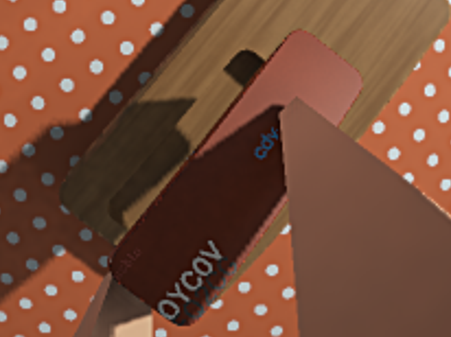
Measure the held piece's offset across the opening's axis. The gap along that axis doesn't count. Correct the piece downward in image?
No
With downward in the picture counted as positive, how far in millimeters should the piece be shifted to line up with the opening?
-2 mm
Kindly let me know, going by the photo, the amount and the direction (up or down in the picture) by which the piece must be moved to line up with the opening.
Up, 2 mm
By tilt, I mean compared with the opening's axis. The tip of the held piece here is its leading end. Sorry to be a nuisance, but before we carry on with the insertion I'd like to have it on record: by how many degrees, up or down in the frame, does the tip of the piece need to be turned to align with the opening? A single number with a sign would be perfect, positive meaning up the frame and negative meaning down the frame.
+21.9°
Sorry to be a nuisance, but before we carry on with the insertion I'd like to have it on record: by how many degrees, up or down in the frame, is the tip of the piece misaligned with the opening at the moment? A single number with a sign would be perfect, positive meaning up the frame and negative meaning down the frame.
-21.9°
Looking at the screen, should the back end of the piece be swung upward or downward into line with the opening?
downward
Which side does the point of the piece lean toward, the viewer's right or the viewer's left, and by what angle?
The viewer's left, 6.1°
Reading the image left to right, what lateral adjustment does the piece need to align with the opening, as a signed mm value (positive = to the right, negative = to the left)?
-2 mm
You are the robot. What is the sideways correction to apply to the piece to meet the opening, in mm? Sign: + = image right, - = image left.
-2 mm
